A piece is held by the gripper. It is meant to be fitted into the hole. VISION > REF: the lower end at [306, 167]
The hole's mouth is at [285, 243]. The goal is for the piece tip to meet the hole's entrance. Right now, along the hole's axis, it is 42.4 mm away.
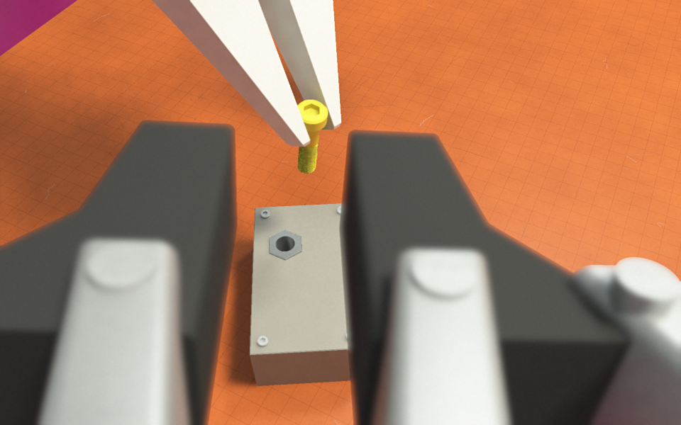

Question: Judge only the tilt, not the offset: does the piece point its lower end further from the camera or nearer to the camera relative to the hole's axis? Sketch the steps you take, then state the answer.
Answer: If it were straight, the piece would be seen about 44° from end-on
It's seen about 37° from end-on
Its upper end leans 44 - 37 = 7° nearer to the camera, so its lower end points further from the camera
So: further

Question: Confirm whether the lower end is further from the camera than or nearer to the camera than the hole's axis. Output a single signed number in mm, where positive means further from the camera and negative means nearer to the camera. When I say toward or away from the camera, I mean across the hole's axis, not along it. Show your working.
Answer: Lower end at [306, 167], hole at [285, 243]
Gap along the axis ≈ 42.4 mm
Pushed straight in, it lands at [310, 228]
Its miss has a component of 13.3 px further from the camera
Scale that way ≈ 1.64 px/mm
Offset = 13.3 / 1.64 = 8.1 mm
So: 8.1

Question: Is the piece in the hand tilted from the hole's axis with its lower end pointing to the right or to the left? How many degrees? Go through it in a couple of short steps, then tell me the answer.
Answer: Lower end at [306, 167]
30 mm back along its center line: [310, 121]
If it were straight, that would be at [303, 114]
The difference has a component of 6.8 px to the right
At about 2.53 px/mm, that's 6.8 / 2.53 = 2.7 mm
Its upper end leans asin(2.7 / 30) = 5° that way, so its lower end points to the left
So: left, 5°
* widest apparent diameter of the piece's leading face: 18 px
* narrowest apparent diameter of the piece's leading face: 14 px
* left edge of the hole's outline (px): [275, 244]
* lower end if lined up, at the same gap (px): [278, 183]
